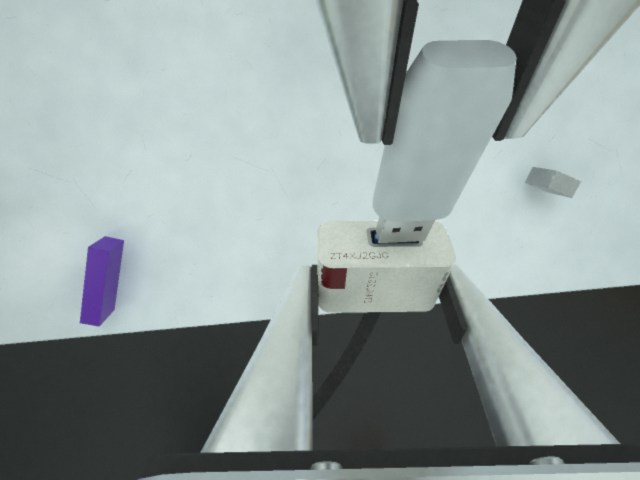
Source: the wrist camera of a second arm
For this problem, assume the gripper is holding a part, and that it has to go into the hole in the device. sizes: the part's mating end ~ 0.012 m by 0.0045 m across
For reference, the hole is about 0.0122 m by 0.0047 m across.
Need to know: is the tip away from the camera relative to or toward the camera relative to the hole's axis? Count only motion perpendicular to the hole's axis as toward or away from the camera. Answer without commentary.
Toward
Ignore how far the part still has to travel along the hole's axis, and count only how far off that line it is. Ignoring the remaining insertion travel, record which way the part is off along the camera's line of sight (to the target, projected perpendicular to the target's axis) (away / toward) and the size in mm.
Toward, 1.2 mm
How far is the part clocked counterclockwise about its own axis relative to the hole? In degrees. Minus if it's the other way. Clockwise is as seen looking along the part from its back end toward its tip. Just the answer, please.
3.5
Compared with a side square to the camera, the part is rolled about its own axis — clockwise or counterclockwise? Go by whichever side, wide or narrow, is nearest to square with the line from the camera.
Counterclockwise
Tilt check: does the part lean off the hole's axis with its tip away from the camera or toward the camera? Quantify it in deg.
Away, 7.4°
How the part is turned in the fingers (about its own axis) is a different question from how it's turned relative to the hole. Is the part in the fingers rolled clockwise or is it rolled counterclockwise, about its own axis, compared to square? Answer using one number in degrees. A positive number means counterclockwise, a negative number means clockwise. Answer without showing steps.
0.0
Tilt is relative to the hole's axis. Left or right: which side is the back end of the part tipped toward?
Right
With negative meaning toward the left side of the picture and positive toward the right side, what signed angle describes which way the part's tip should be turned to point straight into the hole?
+3.4°
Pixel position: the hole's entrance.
(394, 236)
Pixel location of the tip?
(400, 235)
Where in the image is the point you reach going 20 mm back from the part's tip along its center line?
(420, 181)
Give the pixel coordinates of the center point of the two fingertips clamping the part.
(437, 131)
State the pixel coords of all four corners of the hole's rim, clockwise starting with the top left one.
(370, 230), (415, 230), (419, 243), (372, 243)
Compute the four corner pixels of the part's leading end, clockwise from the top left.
(375, 228), (421, 226), (425, 241), (378, 243)
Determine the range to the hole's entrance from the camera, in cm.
9.7 cm
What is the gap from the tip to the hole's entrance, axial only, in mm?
2.4 mm
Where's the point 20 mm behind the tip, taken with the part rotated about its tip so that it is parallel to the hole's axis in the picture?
(417, 171)
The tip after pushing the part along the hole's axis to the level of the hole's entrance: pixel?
(398, 241)
